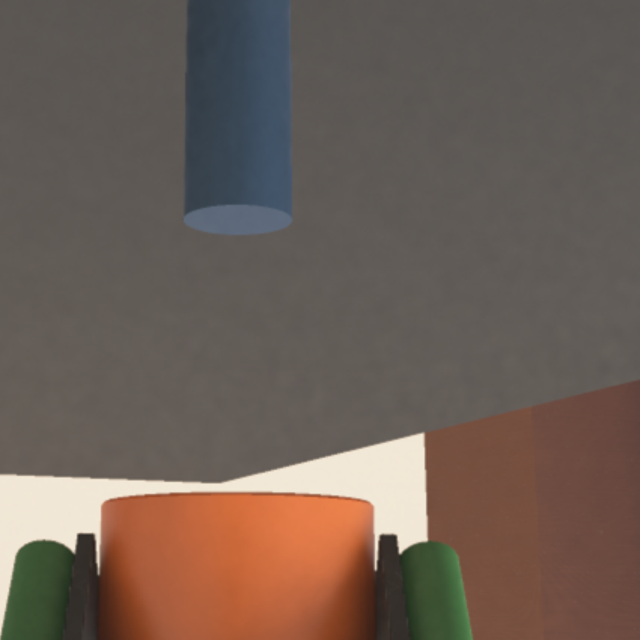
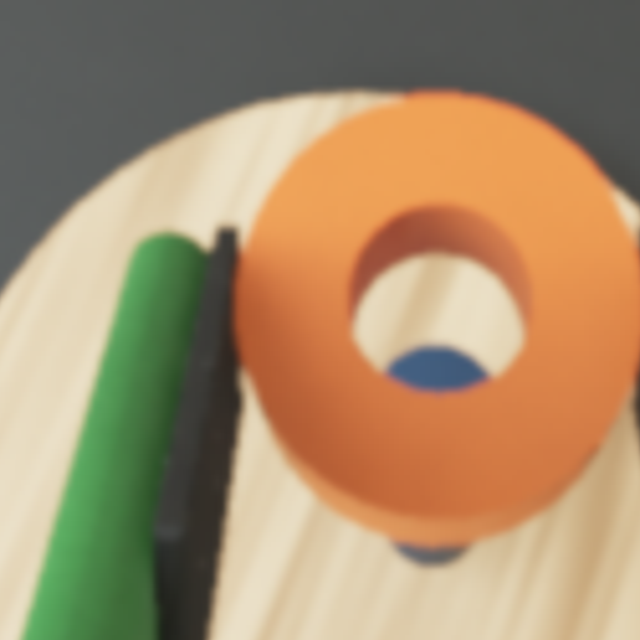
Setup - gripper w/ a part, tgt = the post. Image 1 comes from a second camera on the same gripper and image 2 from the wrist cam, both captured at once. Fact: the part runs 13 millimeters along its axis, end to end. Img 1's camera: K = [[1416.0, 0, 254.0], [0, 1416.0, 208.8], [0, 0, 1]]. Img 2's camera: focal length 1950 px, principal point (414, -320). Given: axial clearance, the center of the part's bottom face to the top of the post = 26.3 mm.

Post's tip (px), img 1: (237, 220)
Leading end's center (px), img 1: (237, 503)
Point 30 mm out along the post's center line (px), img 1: (236, 545)
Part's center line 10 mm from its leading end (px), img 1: (236, 620)
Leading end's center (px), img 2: (437, 341)
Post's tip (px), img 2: (436, 413)
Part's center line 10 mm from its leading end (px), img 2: (439, 307)
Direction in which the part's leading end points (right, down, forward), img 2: [0.00, 0.50, 0.87]
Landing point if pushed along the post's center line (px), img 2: (435, 412)
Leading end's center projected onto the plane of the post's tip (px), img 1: (238, 220)
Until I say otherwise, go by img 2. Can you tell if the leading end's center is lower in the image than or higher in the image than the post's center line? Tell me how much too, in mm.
0.0 mm
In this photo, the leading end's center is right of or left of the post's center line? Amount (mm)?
Left, 0.1 mm
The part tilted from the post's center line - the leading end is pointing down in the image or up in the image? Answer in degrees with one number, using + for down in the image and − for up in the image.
0
